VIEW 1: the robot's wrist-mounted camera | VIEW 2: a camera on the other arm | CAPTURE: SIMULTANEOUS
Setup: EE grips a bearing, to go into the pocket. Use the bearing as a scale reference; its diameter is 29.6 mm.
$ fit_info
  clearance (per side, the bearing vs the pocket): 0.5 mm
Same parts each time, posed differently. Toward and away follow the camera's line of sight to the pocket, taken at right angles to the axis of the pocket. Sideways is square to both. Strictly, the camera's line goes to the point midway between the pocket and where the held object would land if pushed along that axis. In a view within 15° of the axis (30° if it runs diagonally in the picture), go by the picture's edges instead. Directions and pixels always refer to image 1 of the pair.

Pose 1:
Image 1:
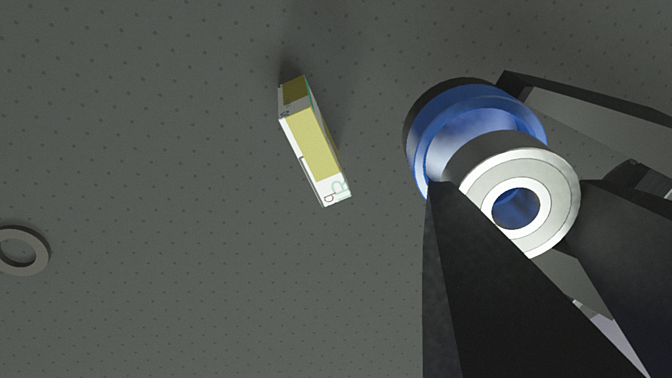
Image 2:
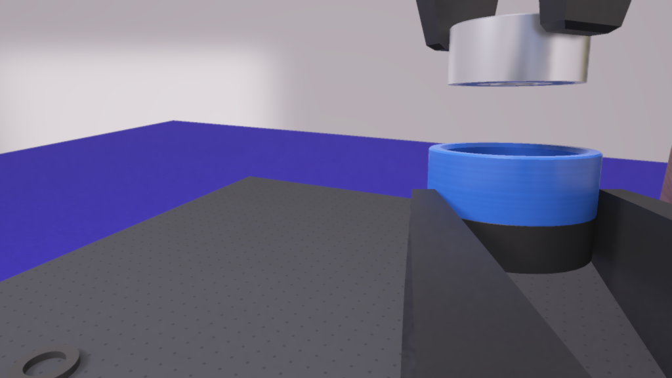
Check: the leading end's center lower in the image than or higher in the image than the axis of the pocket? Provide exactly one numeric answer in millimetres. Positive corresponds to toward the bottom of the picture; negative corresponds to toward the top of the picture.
0
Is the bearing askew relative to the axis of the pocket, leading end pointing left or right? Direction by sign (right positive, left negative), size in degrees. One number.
0
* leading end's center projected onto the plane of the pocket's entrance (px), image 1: (480, 163)

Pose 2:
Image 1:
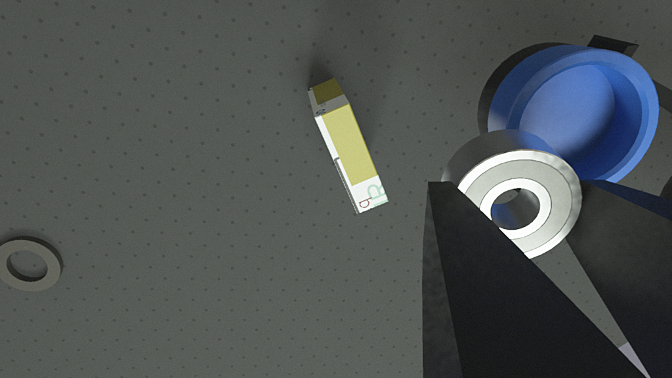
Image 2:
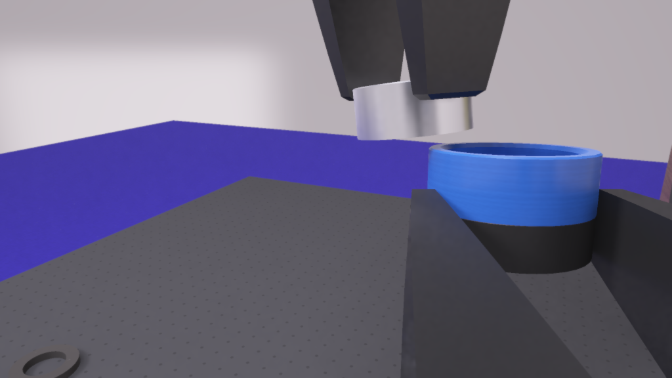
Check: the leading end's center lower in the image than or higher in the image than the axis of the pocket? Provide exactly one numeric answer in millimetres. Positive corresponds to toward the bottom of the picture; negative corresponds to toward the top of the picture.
14
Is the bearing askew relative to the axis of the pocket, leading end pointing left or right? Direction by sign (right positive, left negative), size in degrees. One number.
3
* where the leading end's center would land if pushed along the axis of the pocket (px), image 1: (495, 180)

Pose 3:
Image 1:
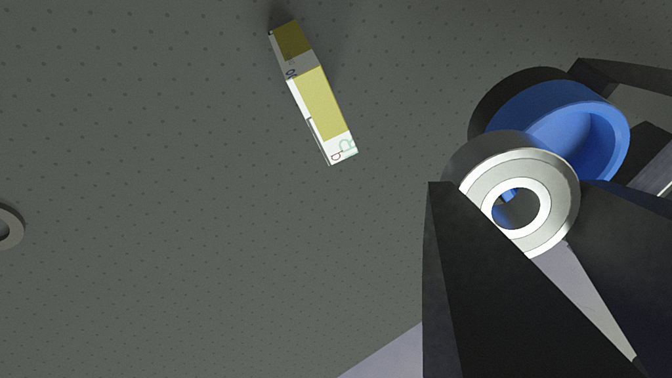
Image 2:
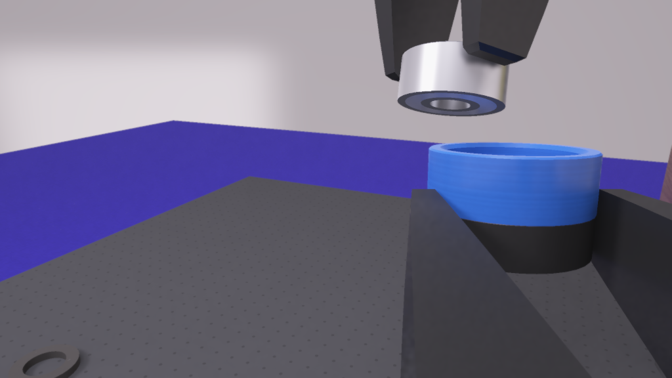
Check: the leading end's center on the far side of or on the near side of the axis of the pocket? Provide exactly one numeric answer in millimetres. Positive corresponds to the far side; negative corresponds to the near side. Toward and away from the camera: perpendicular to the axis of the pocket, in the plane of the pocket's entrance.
-19
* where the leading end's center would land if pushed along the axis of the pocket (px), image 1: (481, 163)

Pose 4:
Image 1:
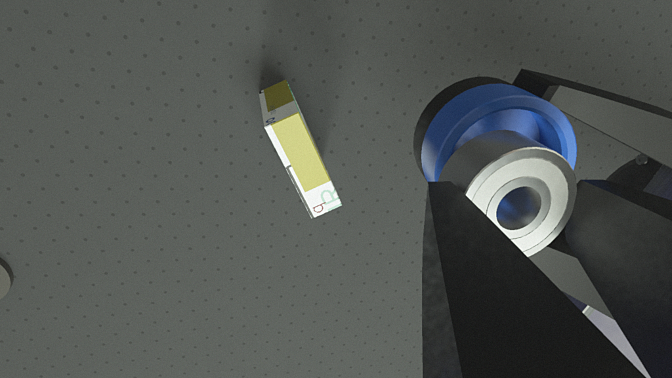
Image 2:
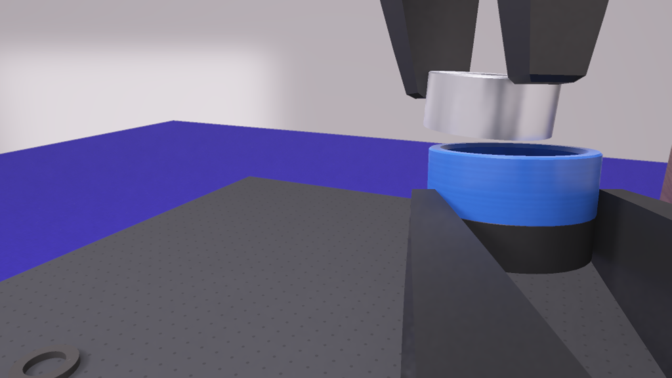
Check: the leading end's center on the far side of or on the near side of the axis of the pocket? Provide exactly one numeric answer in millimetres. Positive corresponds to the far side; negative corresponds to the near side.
-2
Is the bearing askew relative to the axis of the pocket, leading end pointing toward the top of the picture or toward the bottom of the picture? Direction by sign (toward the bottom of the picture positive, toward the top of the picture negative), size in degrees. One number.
4
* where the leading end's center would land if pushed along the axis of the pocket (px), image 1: (484, 179)

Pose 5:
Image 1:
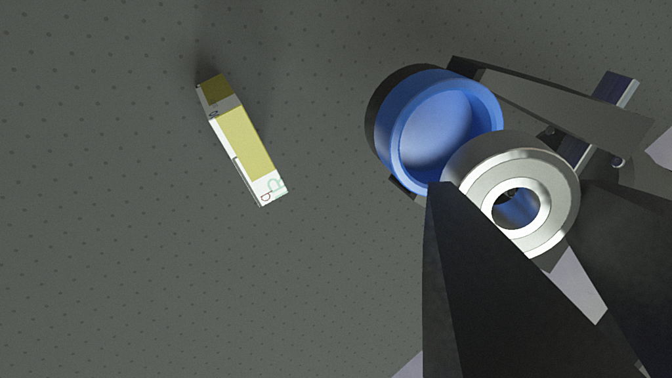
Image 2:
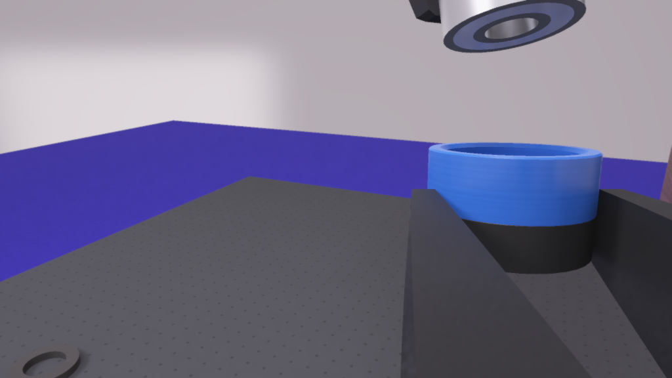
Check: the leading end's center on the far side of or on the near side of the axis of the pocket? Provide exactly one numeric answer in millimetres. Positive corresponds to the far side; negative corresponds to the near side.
2
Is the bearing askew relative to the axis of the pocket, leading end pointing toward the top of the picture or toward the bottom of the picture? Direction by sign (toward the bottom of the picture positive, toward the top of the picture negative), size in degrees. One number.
-8
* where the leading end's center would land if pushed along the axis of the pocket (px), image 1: (447, 149)
